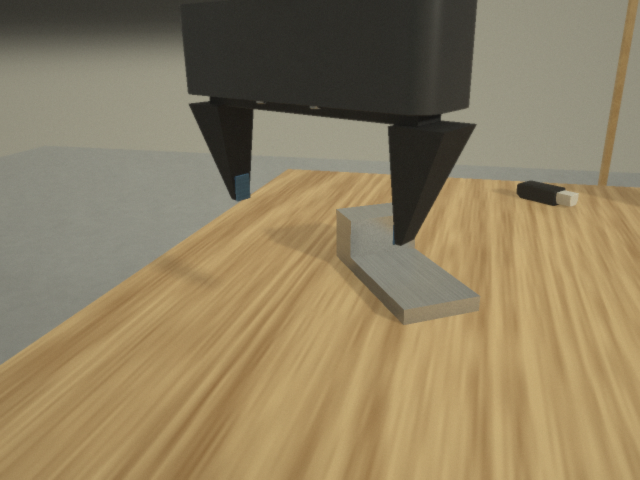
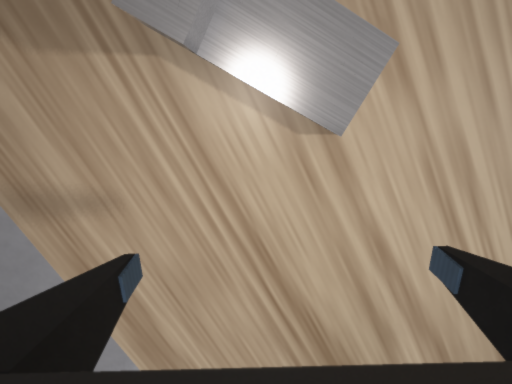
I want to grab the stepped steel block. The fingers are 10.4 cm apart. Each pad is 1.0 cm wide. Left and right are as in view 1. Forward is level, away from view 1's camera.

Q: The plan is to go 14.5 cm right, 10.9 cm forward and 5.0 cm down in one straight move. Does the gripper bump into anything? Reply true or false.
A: true
